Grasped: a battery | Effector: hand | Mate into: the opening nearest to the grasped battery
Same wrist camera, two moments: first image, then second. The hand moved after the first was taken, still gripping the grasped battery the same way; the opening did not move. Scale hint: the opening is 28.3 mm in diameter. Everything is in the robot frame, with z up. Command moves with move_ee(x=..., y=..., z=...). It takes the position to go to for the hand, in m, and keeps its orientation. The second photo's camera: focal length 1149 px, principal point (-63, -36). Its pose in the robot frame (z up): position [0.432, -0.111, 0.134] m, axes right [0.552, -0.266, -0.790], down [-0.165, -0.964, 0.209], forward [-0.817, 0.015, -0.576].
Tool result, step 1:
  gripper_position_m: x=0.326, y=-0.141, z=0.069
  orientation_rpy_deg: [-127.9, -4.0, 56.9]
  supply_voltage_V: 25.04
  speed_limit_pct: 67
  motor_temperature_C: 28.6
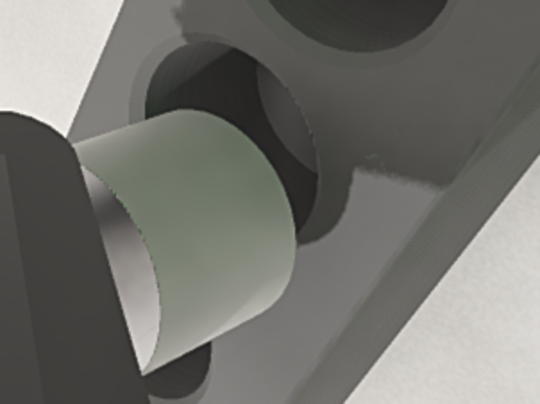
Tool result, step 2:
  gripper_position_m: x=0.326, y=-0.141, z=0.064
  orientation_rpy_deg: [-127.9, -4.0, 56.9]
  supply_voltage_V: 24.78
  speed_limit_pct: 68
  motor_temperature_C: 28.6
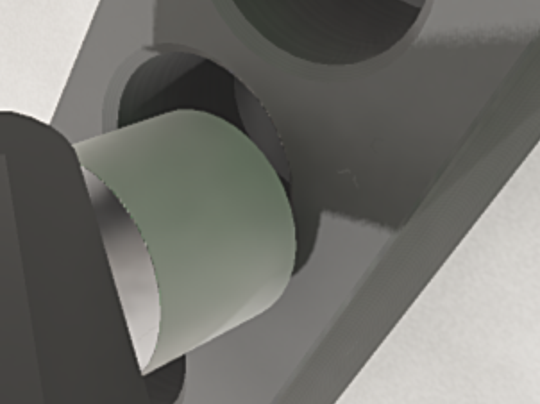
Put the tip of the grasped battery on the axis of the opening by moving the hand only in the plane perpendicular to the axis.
move_ee(x=0.322, y=-0.136, z=0.064)

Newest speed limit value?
68%

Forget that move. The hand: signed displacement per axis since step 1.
x=0.000, y=0.000, z=-0.005
